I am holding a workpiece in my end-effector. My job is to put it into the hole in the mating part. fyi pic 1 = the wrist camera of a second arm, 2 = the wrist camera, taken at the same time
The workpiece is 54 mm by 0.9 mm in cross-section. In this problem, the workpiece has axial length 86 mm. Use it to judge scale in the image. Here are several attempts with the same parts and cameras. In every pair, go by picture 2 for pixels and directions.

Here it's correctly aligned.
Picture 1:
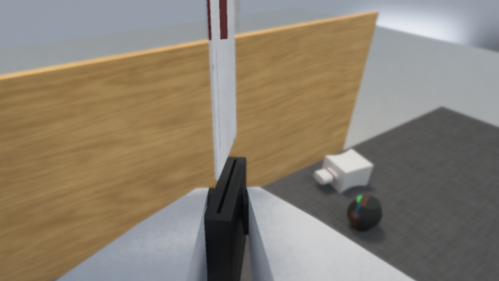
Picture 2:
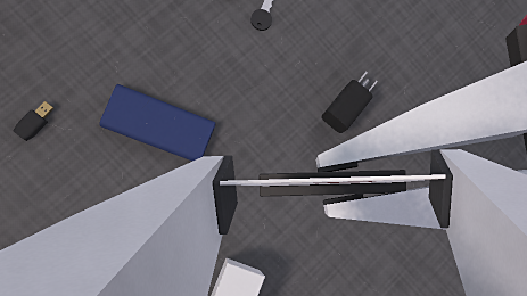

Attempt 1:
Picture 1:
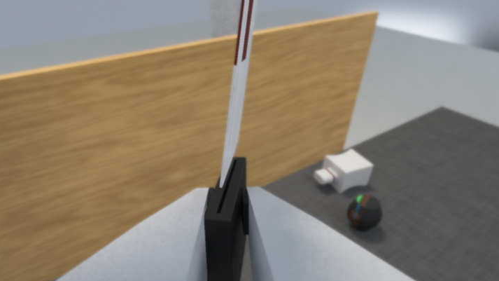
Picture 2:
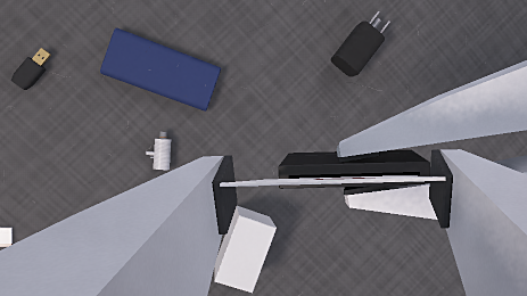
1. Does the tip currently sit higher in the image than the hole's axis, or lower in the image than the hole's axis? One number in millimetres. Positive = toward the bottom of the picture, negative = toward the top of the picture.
1
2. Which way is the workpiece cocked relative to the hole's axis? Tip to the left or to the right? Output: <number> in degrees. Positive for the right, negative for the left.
0
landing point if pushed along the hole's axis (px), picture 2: (333, 176)

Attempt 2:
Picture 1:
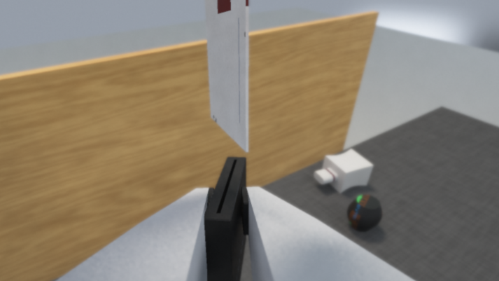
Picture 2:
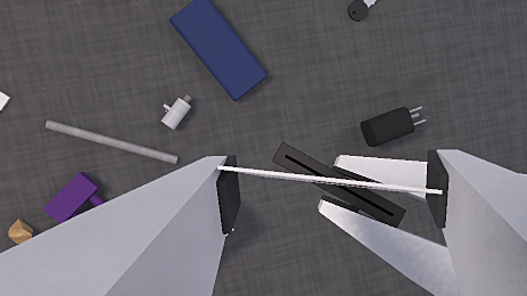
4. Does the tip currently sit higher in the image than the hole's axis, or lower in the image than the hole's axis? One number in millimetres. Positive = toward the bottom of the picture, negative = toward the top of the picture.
-1
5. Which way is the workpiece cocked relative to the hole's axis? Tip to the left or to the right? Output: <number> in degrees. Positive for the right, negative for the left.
0
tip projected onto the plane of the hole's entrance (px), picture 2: (331, 183)

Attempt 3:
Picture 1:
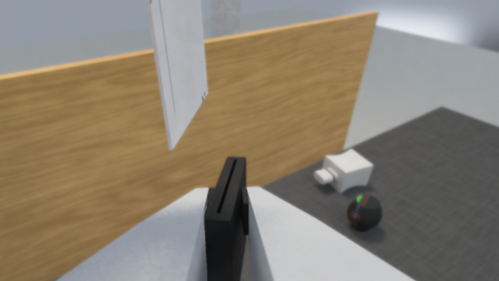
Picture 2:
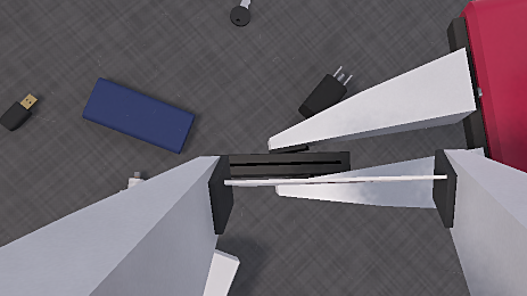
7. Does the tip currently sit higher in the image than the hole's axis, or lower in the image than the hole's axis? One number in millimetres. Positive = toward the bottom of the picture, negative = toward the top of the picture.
9
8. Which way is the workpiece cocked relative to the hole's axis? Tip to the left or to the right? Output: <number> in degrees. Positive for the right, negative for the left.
-7
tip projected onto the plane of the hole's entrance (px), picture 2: (313, 183)

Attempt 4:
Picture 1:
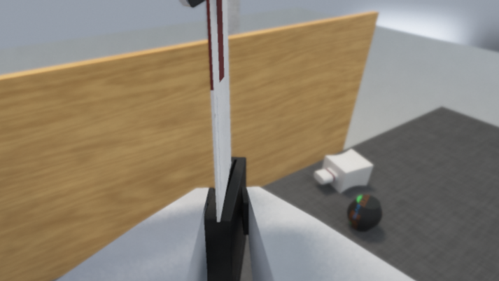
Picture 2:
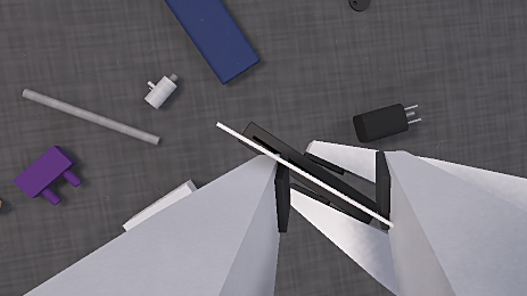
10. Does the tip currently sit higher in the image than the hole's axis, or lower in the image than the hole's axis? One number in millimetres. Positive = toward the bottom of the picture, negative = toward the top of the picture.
4
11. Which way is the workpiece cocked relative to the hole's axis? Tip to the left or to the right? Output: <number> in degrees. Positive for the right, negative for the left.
0
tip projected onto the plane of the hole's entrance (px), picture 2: (322, 183)

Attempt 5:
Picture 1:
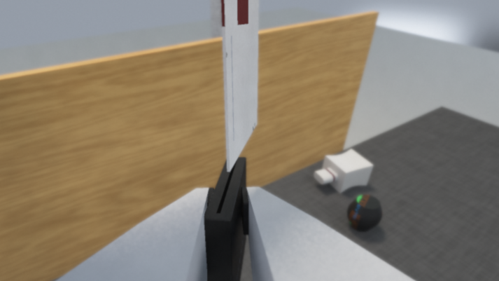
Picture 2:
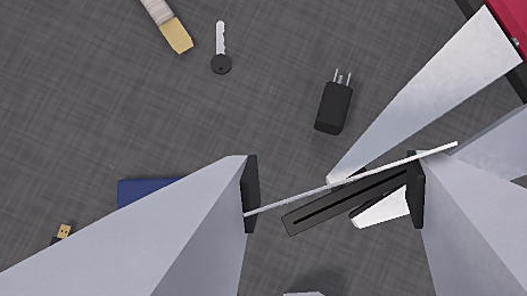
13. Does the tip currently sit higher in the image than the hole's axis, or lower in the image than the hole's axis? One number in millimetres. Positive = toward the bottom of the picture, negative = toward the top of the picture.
-6
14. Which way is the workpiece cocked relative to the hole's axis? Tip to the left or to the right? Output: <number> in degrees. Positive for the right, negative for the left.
-2
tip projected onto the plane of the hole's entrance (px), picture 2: (344, 182)
